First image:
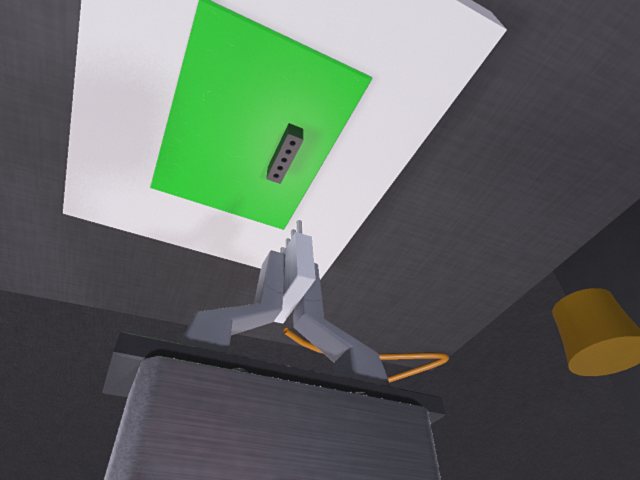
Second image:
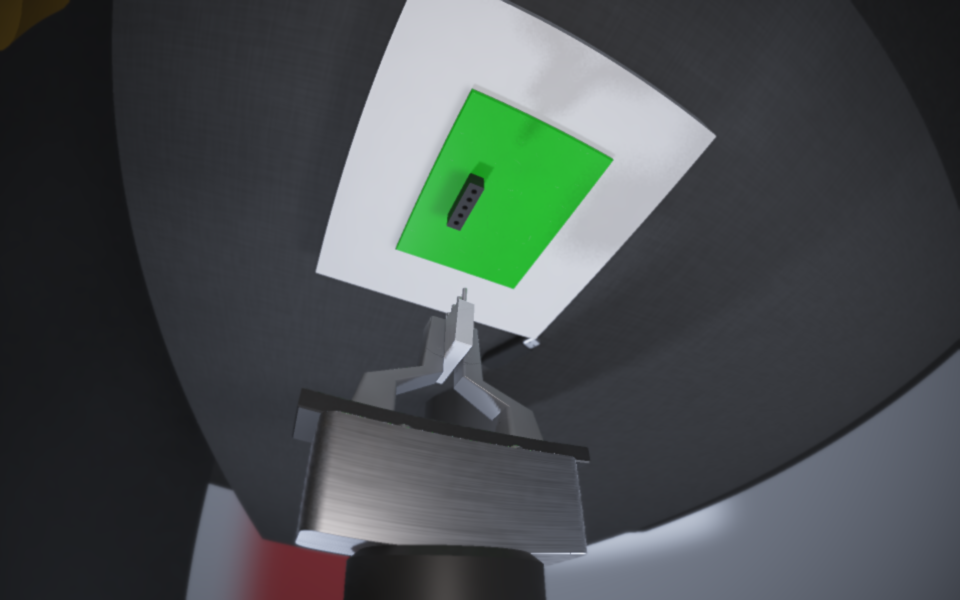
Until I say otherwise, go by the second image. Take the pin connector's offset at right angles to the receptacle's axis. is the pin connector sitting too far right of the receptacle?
no

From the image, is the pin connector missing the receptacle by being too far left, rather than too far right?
Yes

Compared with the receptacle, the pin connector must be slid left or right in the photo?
Right

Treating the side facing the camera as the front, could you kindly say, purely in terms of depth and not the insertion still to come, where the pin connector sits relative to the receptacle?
Behind it

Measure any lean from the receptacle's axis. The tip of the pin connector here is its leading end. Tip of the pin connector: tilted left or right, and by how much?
Right by 3°

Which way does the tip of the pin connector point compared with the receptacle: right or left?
Right

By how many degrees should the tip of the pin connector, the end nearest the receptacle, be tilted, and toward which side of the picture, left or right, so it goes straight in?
3° to the left
